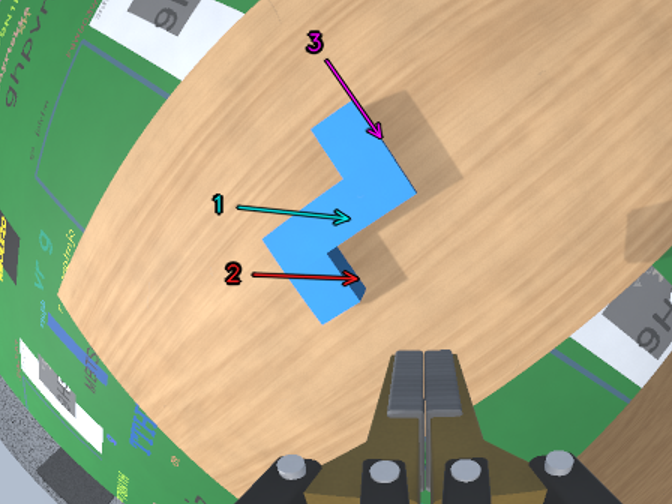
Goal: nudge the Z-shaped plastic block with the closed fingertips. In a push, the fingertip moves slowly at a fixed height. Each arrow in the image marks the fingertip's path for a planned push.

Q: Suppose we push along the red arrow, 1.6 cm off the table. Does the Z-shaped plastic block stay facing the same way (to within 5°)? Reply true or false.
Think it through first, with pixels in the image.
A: The push goes from [253, 274] to [356, 278].
In the image, it goes mostly right.
The center of mass is at [339, 214].
The push's line passes below the center of mass.
Pushing right, below the center of mass, turns it counterclockwise.
Answer: false
